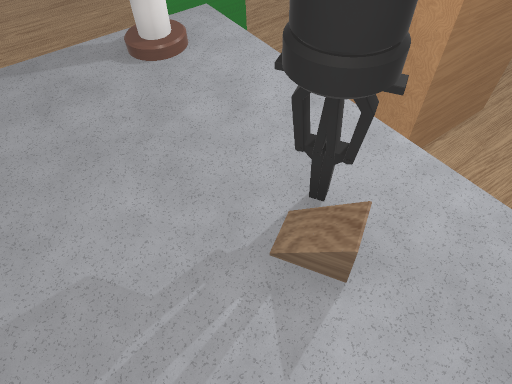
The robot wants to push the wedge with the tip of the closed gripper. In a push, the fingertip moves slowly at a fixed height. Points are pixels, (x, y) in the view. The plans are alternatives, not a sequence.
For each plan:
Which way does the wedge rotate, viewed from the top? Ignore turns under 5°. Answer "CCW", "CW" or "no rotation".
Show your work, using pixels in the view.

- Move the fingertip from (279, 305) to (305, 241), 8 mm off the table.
Center of mass: (328, 238)
Looking along the push, its line passes 18 mm left of the center of mass.
Pushing on the left turns it clockwise.
Answer: CW

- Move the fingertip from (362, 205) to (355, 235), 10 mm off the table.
Center of mass: (328, 238)
Looking along the push, its line passes 21 mm left of the center of mass.
Pushing on the left turns it clockwise.
Answer: CW

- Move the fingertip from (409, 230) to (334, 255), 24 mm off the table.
Center of mass: (328, 238)
Looking along the push, its line passes 19 mm left of the center of mass.
Pushing on the left turns it clockwise.
Answer: CW
